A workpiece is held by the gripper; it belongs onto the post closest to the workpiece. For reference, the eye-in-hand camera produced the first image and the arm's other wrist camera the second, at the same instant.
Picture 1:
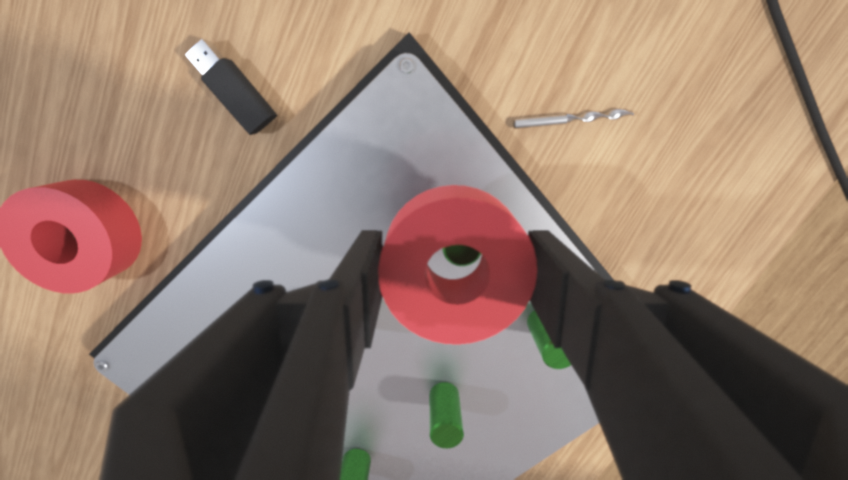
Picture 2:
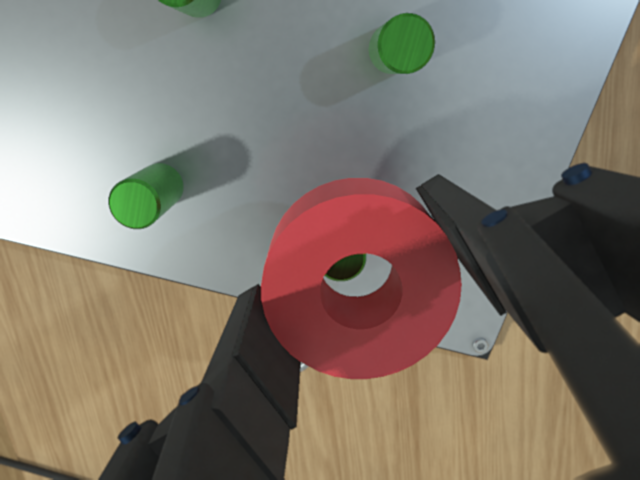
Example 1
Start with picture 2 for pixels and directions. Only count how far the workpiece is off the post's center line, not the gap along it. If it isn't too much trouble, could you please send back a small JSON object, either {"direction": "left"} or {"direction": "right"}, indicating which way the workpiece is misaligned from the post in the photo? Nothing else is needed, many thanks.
{"direction": "right"}
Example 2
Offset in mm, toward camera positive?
0.8 mm
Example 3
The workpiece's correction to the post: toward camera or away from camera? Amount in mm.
Away from camera, 0.8 mm.
